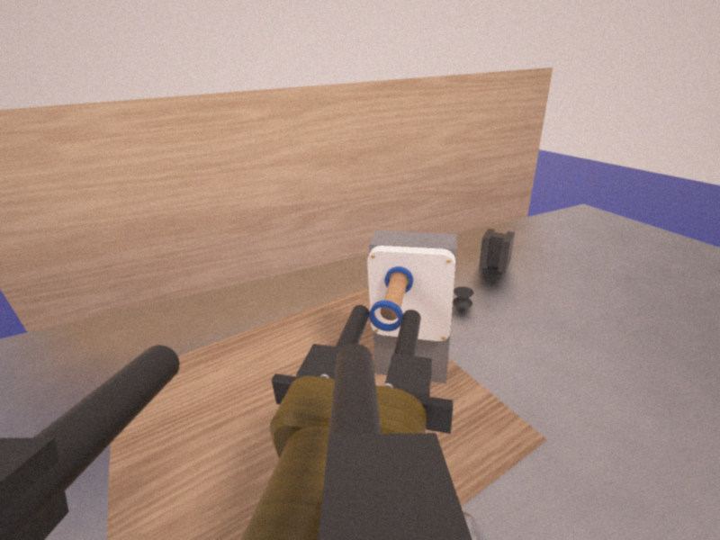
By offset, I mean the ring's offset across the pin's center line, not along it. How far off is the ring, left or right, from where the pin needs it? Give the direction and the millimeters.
1.8 mm left
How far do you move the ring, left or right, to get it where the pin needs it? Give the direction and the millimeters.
1.8 mm right
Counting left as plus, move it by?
-1.8 mm
